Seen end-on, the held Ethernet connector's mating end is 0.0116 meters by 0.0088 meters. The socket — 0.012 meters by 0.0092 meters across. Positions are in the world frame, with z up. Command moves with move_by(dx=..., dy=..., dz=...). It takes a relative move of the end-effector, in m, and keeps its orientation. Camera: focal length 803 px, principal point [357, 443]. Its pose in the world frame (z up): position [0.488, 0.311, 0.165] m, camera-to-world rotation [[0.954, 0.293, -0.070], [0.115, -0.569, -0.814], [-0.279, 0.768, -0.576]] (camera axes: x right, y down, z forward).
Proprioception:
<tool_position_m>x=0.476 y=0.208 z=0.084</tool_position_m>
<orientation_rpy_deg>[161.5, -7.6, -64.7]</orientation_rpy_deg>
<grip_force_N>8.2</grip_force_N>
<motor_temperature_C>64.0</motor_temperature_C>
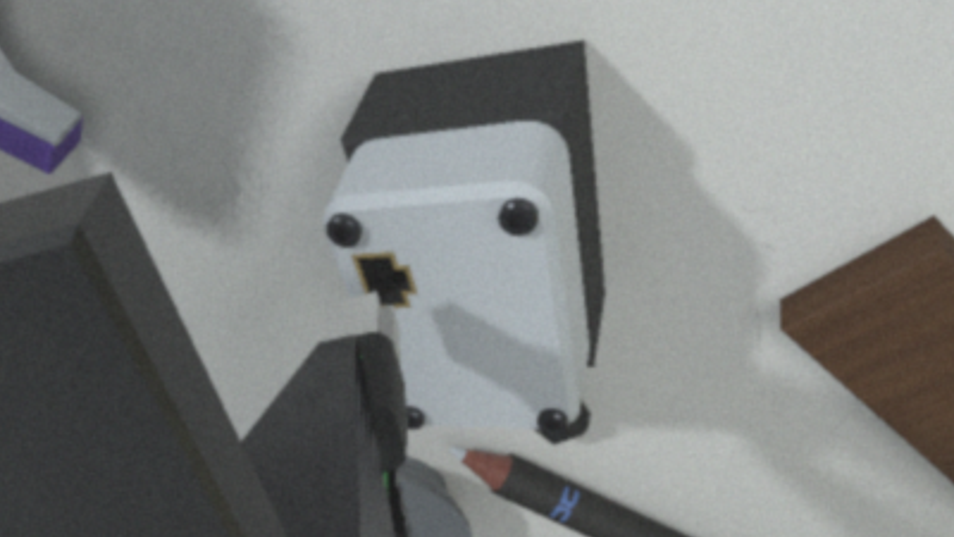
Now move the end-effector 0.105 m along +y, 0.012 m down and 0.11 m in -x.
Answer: move_by(dx=-0.110, dy=0.105, dz=-0.012)
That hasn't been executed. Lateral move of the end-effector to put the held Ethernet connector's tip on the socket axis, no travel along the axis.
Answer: move_by(dx=0.000, dy=-0.002, dz=0.000)
